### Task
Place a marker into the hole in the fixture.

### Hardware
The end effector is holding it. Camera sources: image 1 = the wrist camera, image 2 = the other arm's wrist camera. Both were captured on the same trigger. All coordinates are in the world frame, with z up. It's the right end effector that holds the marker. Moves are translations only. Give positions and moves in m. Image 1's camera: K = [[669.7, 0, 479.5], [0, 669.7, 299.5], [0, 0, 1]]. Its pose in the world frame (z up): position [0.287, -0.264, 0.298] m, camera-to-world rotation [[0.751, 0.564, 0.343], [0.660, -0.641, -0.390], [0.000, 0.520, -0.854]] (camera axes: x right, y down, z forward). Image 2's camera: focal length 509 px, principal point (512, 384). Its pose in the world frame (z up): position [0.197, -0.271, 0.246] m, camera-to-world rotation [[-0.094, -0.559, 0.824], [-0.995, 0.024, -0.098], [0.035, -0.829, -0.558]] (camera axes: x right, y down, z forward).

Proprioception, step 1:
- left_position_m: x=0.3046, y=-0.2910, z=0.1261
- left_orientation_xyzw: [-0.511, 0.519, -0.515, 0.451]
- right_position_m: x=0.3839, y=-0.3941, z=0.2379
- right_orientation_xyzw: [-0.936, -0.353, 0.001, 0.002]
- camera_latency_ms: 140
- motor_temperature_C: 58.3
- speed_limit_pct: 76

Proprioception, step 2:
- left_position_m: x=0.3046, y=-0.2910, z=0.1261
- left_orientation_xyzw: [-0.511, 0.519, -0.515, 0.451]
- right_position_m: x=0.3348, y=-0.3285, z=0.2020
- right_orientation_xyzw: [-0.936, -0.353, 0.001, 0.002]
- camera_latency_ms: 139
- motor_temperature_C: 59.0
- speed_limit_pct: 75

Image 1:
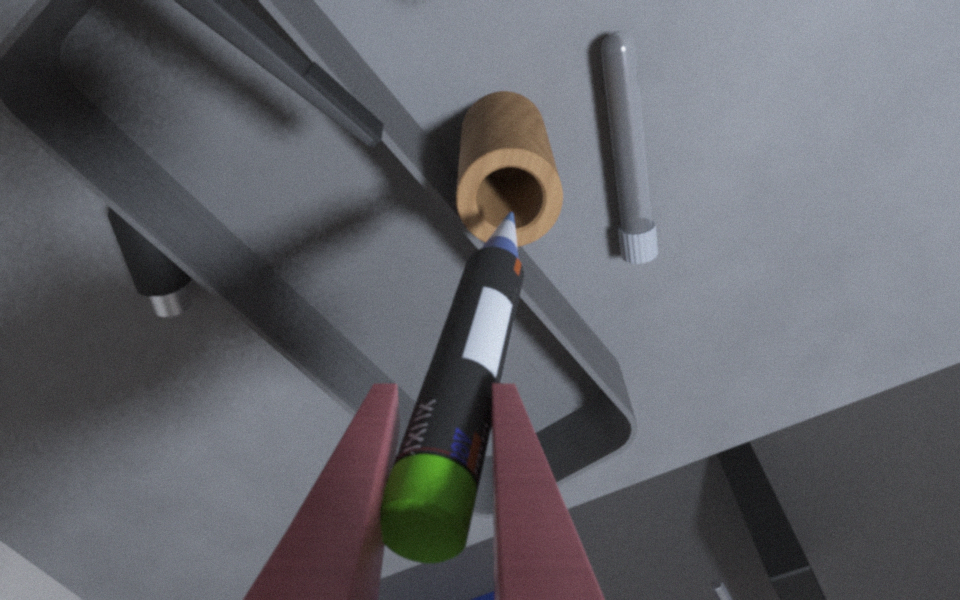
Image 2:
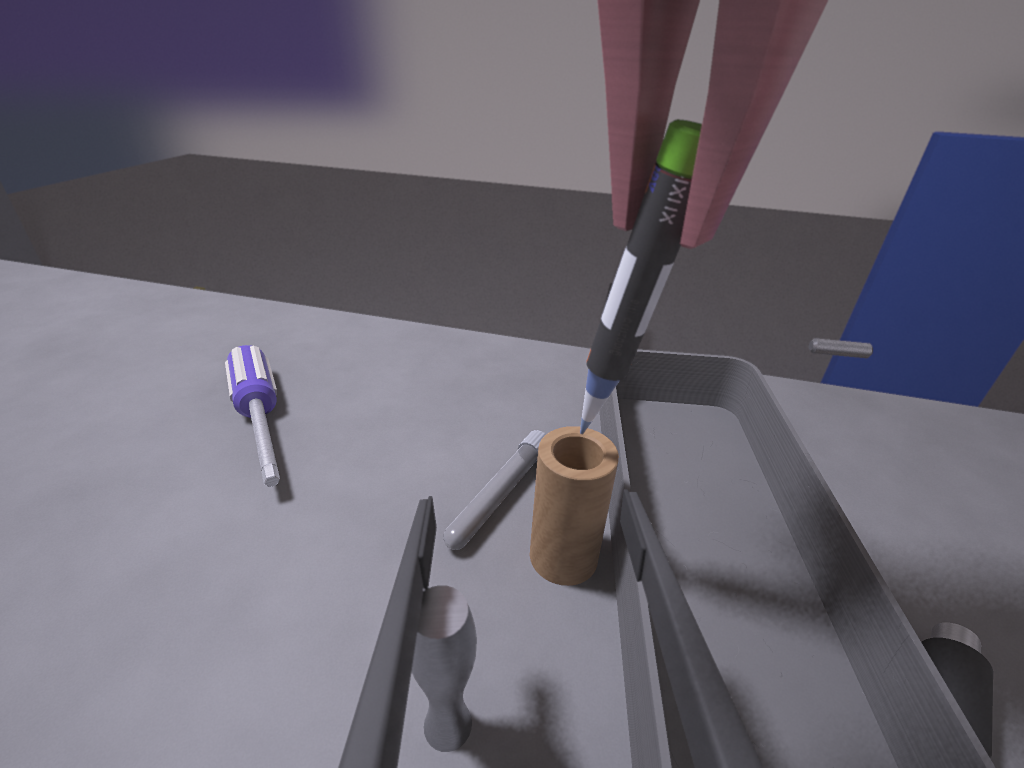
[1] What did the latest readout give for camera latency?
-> 139 ms
